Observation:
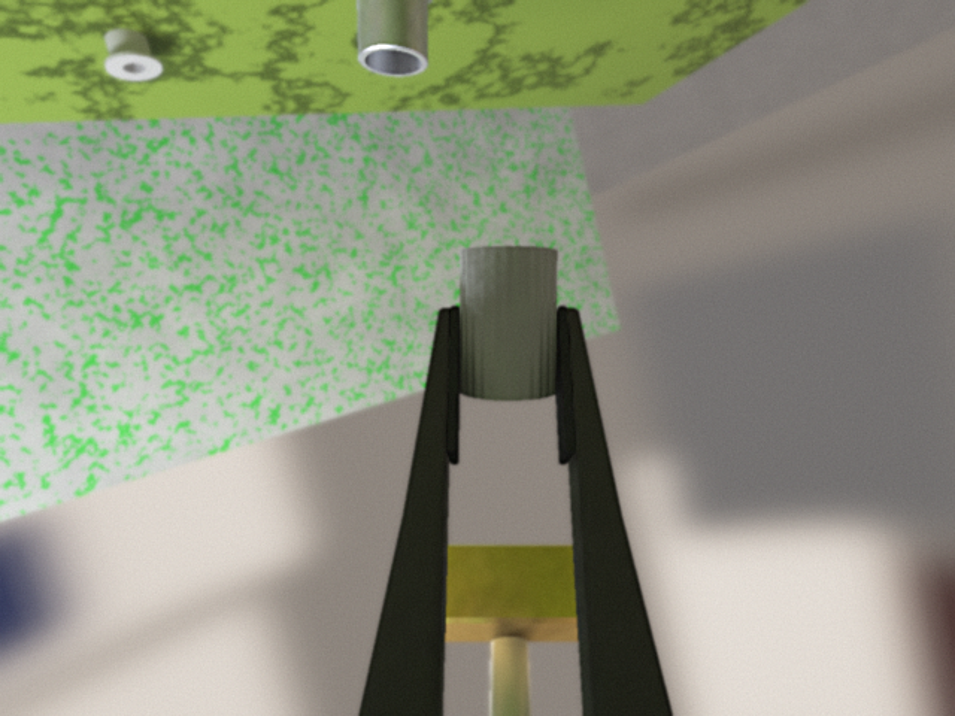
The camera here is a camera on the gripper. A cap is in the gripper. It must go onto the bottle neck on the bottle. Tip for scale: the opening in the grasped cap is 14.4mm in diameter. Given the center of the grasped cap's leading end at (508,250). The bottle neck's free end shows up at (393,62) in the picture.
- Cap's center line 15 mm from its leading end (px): (508,324)
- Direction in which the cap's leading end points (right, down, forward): [0.00, -0.99, -0.10]
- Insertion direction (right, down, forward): [0.00, -0.99, -0.10]
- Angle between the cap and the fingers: 28°
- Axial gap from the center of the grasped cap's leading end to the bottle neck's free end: 34.4 mm
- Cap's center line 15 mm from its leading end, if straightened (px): (508,324)
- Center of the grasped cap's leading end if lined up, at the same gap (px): (396,248)

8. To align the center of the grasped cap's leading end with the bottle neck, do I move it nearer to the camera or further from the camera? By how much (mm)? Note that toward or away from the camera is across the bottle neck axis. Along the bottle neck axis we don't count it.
3.9 mm nearer

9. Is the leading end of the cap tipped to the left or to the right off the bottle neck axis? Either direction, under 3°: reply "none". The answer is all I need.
none

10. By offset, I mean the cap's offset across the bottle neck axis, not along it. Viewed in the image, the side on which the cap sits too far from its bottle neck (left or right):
Right

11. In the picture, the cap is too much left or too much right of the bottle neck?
Too much right
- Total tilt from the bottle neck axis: 0°
